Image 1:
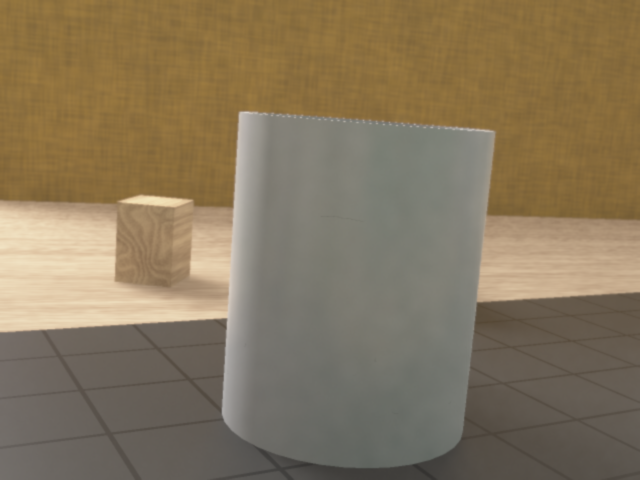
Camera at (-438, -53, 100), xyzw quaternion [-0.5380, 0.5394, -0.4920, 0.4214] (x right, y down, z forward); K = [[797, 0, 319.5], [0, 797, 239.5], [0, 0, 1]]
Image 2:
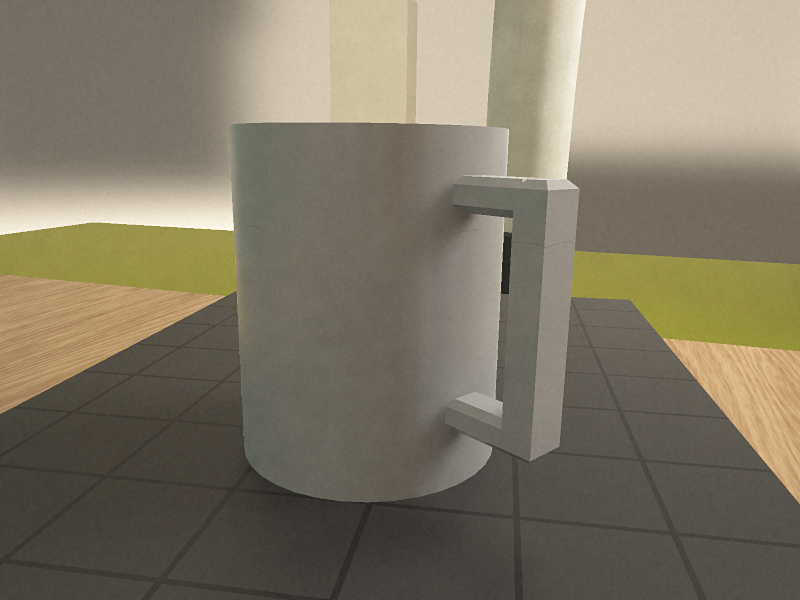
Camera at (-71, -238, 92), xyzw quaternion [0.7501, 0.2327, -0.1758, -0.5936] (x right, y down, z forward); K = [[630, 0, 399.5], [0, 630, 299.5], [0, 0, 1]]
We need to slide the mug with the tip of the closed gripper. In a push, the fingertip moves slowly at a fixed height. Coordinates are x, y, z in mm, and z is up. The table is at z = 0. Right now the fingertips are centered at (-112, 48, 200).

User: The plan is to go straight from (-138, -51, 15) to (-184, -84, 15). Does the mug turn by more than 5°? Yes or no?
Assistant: Yes
